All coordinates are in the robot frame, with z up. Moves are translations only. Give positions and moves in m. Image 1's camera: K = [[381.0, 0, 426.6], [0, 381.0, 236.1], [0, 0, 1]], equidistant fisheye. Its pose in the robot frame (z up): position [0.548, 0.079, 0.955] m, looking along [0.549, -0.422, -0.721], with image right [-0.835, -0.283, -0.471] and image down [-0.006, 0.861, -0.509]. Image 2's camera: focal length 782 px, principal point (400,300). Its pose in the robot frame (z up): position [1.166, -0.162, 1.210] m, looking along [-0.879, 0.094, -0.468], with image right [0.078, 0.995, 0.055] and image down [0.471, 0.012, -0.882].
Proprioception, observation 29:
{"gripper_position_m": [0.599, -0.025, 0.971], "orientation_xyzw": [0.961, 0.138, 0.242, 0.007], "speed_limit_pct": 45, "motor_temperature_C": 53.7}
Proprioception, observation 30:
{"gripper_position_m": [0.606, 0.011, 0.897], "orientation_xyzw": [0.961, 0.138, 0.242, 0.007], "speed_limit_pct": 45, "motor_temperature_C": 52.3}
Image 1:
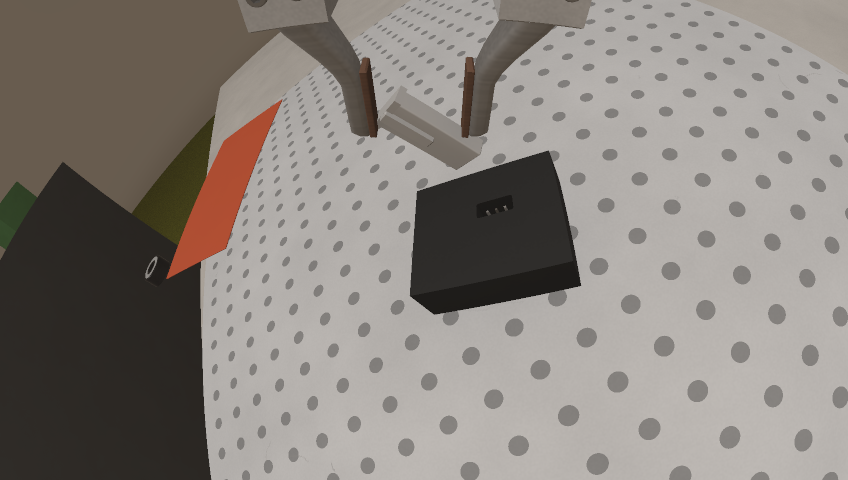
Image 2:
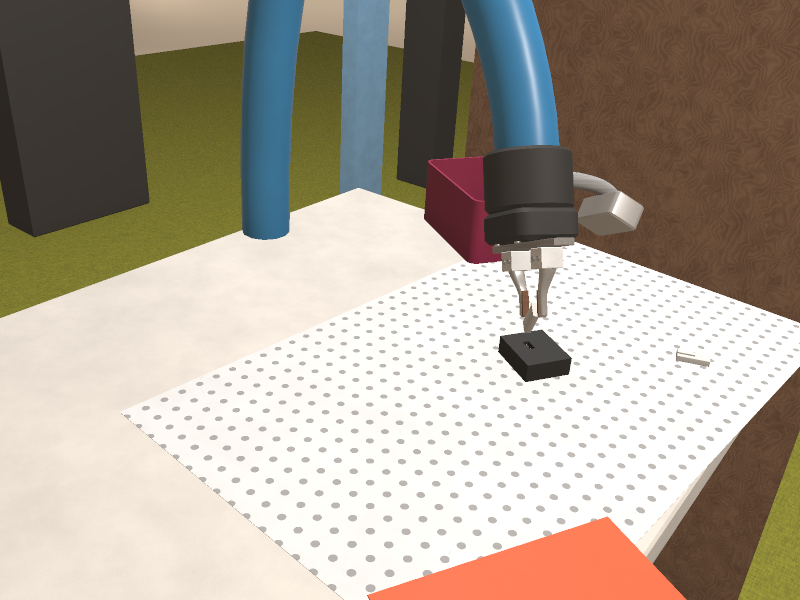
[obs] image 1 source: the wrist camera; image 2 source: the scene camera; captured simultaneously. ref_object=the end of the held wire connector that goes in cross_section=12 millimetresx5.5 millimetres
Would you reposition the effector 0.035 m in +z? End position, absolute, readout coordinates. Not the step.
[0.606, 0.011, 0.932]

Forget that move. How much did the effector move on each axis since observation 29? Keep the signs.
[0.007, 0.036, -0.074]
